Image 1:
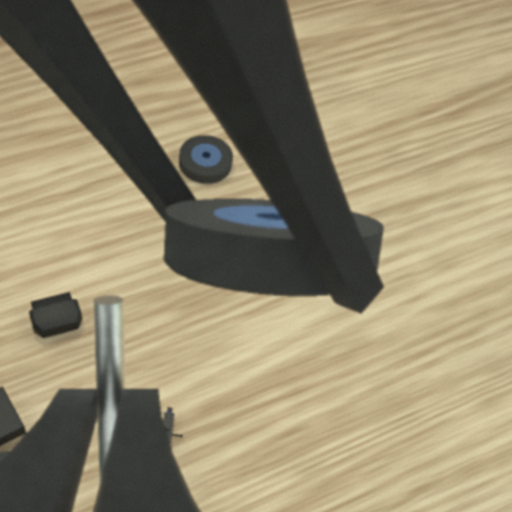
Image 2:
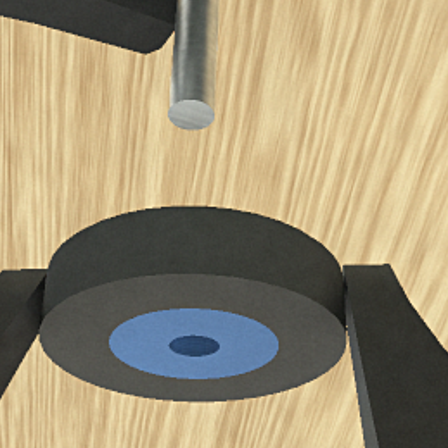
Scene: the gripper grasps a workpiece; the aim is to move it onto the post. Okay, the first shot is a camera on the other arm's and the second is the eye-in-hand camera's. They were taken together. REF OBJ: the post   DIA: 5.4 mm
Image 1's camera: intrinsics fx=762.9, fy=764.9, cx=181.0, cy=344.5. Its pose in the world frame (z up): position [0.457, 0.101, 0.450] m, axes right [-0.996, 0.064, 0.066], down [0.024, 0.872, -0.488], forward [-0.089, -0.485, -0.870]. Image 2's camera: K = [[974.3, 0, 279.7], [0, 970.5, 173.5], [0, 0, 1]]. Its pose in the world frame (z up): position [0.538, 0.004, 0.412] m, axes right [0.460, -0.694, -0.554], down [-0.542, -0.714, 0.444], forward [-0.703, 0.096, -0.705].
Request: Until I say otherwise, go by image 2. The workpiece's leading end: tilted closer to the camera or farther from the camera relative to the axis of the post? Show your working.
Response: Leading end at (197, 280)
10 mm back along its center line: (194, 344)
If it were straight, that would be at (193, 343)
The difference has a component of 1.8 px farther from the camera
At about 3.38 px/mm, that's 1.8 / 3.38 = 0.5 mm
Its back end leans asin(0.5 / 10) = 3° that way, so its leading end points closer to the camera
Final answer: Closer
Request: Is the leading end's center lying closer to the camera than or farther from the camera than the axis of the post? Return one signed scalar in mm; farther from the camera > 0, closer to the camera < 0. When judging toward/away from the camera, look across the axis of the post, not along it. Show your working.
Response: Image 2: leading end at (197, 280), post at (191, 115)
Image 1: leading end at (268, 267), post at (108, 299)
Let g be the gap along the axis, d the offset away from image 2's camera, and s the offset to the right in image 2
s ≈ 1.9 mm
In image 2 it looks 23.7 mm out along the axis: 0.76 g + 0.65 d - 0.01 s = 23.7
In image 1 it looks 31.8 mm across the axis (right is positive): 0.93 d - 0.36 s = 31.8
Solving: g = 1.3 mm, d = 34.9 mm
Final answer: 34.9
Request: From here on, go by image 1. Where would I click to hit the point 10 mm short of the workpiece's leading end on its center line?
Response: (273, 217)
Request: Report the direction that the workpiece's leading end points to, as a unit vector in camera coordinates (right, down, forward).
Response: [-0.06, 0.94, 0.34]
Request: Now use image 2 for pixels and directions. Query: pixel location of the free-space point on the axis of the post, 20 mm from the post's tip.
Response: (182, 261)
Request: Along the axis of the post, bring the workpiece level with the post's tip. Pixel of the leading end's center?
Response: (197, 273)
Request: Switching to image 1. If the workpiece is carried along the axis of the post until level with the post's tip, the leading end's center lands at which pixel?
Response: (268, 273)
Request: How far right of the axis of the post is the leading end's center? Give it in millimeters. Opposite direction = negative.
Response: 29.9
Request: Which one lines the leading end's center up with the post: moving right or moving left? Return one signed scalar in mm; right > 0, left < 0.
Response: -29.9
